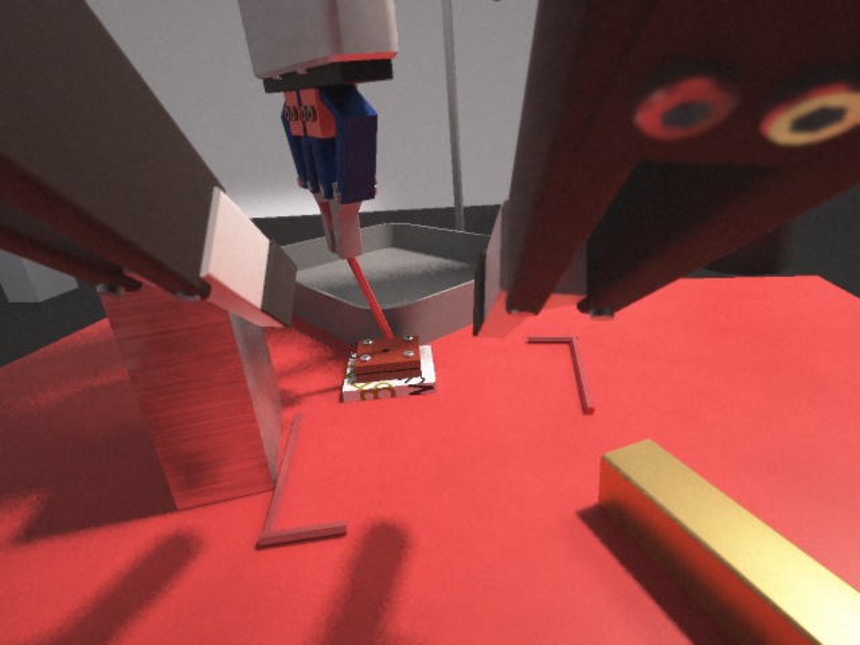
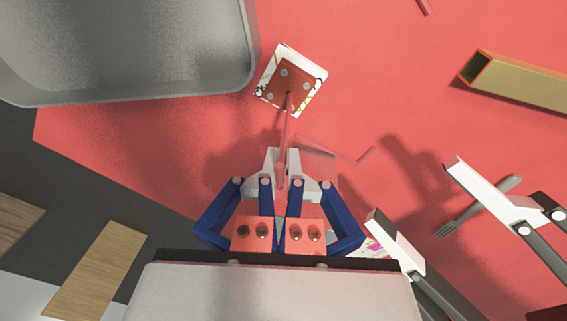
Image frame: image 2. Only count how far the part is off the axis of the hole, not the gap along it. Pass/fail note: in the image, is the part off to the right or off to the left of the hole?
Off to the right

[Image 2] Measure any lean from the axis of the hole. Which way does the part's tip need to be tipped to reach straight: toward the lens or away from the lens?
Away from the lens, by 17°.

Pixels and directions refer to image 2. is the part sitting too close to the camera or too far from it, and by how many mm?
too close to the camera, 3.0 mm

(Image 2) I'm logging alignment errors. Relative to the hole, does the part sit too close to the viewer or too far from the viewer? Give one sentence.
It sits too close to the viewer.

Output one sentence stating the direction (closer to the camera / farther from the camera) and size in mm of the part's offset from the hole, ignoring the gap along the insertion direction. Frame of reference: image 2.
The part is 3.0 mm closer to the camera.
